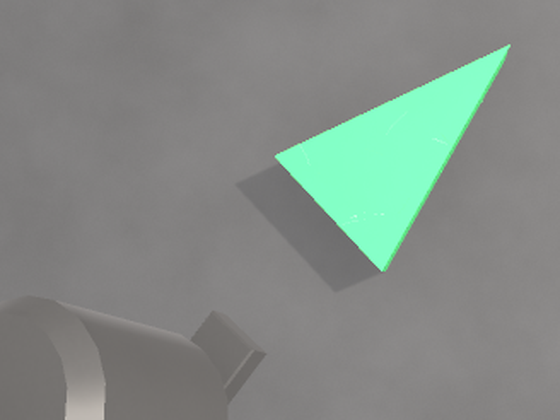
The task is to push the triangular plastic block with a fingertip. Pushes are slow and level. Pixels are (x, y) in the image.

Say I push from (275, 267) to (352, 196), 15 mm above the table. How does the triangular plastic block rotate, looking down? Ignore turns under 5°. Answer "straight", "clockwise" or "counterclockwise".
straight
